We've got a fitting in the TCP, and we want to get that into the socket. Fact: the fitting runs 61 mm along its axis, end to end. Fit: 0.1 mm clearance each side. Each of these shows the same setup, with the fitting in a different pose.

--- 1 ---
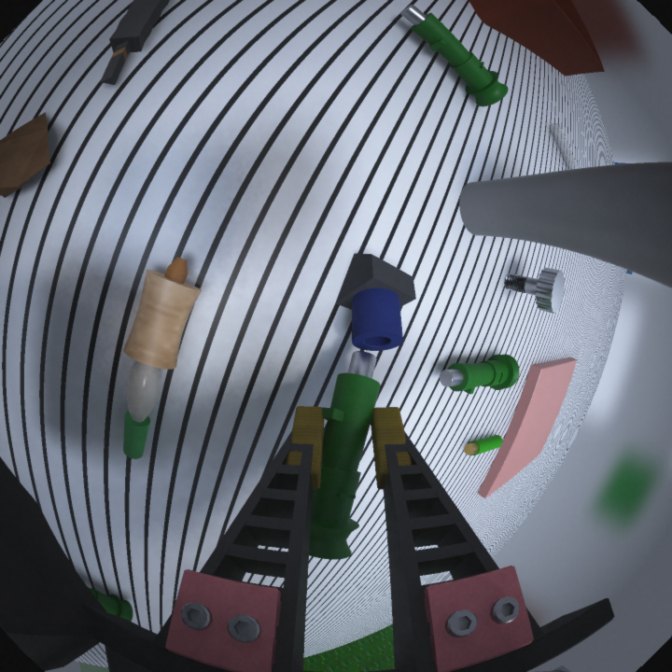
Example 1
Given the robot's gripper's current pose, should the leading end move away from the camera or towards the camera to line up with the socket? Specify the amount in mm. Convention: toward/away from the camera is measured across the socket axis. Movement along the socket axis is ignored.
towards, 4.0 mm
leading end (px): (364, 355)

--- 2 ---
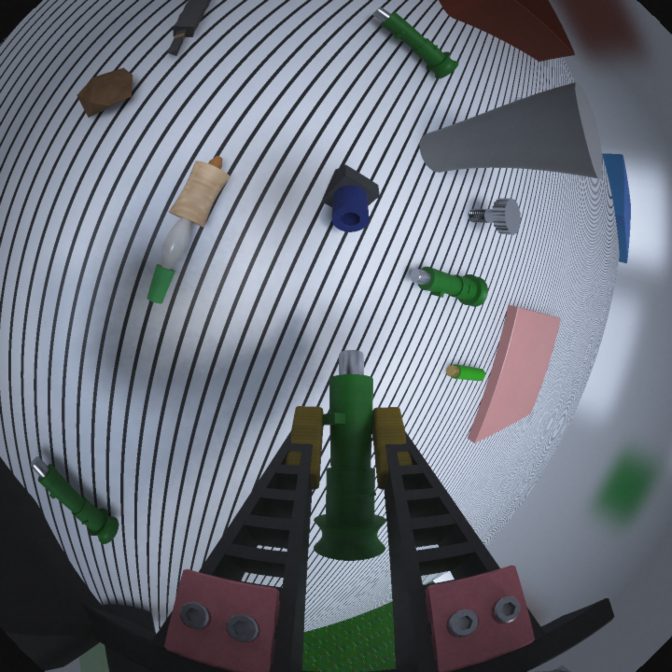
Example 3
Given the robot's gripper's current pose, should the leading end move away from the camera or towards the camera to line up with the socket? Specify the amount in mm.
0.0 mm
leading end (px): (351, 353)

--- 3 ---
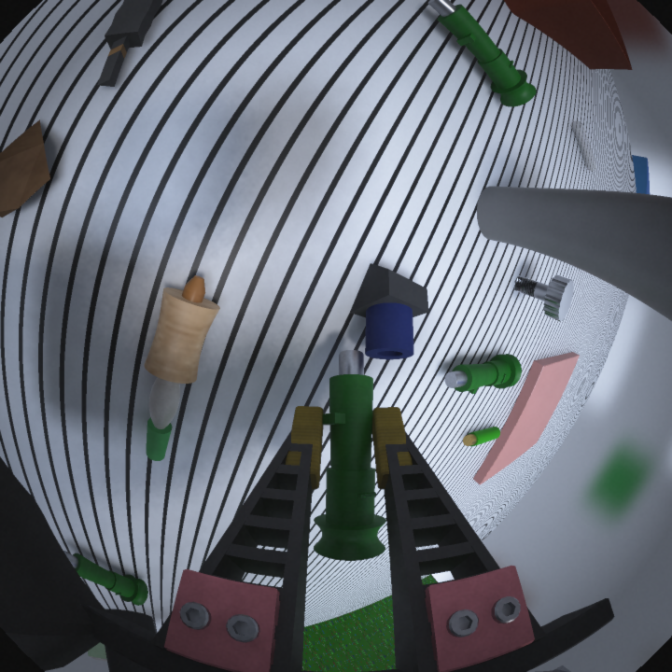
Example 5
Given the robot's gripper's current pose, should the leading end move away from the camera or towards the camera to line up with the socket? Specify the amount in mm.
away, 1.8 mm
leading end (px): (351, 353)

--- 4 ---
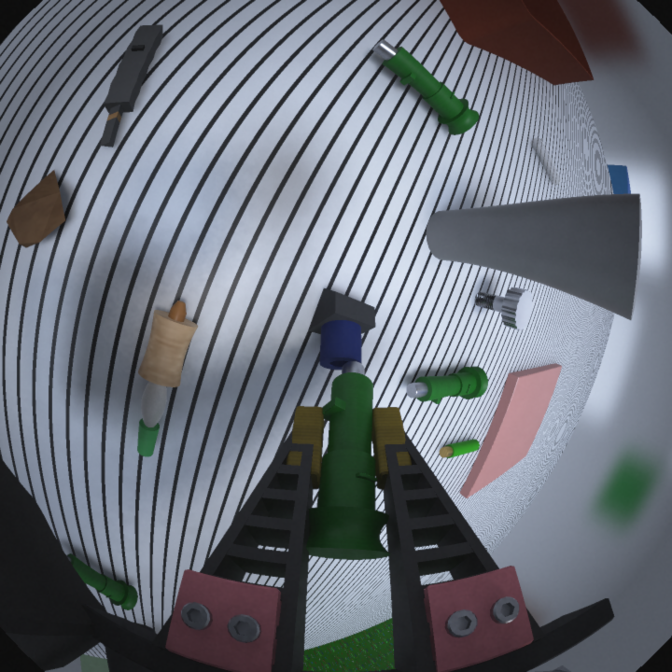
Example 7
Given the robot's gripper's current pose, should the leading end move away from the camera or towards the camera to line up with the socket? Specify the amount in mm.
away, 6.7 mm
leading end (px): (353, 368)

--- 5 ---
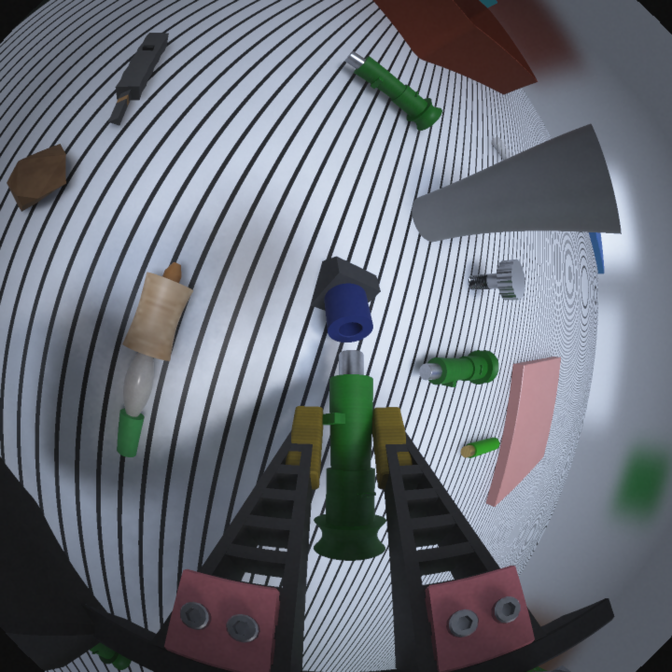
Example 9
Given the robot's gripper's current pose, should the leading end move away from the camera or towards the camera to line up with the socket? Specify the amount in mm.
away, 1.7 mm
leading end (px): (351, 353)

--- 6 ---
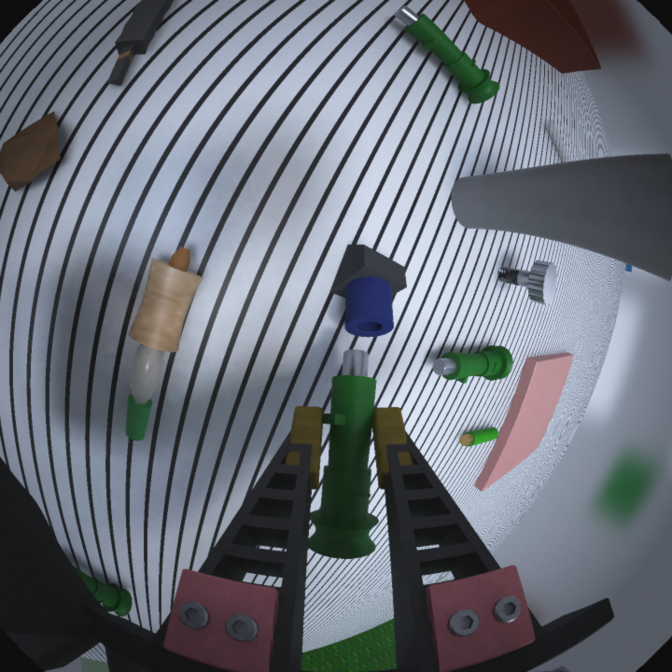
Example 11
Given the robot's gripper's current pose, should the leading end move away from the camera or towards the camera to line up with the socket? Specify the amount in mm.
towards, 0.1 mm
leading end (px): (356, 352)

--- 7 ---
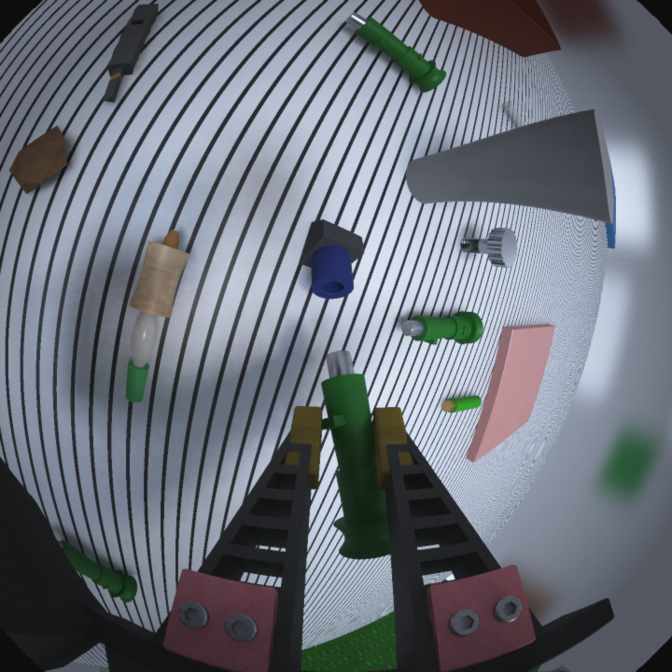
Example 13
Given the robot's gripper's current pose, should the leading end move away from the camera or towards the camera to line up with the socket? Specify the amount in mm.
away, 5.1 mm
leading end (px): (338, 354)

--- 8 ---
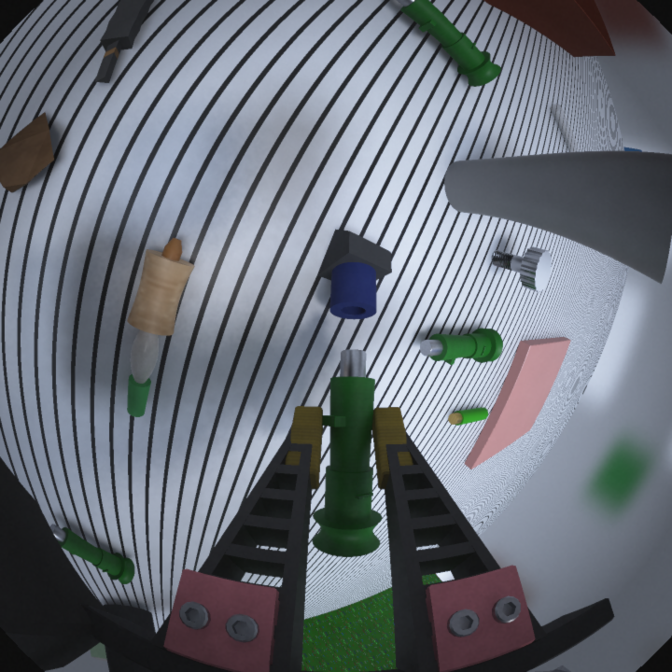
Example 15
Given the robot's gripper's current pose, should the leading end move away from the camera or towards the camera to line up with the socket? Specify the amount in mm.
away, 3.8 mm
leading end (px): (353, 352)
